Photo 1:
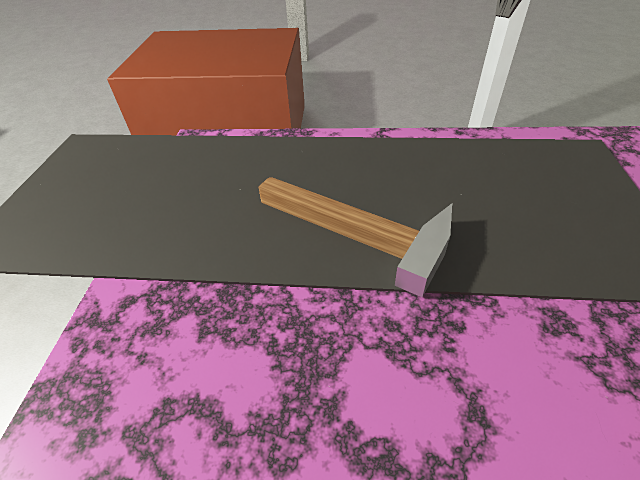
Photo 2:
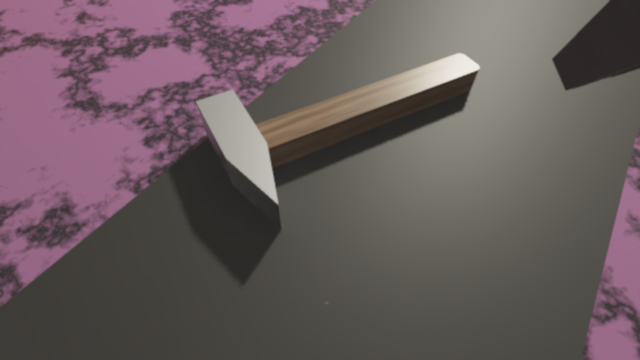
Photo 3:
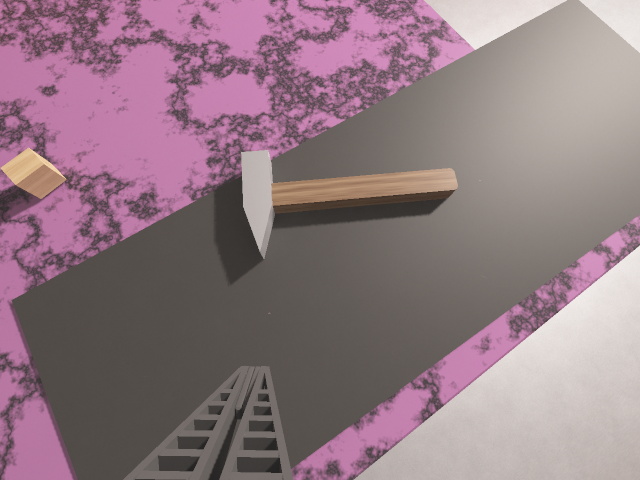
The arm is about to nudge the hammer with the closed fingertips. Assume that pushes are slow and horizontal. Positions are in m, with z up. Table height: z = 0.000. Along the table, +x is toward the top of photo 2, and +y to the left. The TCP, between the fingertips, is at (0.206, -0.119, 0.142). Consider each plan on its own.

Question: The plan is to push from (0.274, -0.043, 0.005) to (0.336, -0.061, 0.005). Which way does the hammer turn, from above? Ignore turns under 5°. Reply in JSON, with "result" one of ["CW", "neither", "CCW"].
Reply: {"result": "CCW"}

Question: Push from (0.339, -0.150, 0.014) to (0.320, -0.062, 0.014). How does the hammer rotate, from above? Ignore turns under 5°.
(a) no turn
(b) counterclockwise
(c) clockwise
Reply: b

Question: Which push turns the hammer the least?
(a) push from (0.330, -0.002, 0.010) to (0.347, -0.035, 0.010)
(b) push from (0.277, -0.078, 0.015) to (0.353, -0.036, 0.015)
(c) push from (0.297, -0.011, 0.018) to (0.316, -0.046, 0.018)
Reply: (c)

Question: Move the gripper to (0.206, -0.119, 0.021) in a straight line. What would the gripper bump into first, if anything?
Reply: Nothing

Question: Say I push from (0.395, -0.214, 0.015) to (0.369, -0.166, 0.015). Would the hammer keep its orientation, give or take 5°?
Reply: Yes.

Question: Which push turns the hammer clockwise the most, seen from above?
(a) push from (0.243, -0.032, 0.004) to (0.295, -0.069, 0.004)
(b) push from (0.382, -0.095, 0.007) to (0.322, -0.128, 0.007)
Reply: (b)

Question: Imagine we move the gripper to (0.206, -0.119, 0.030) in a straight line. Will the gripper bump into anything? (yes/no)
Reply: no
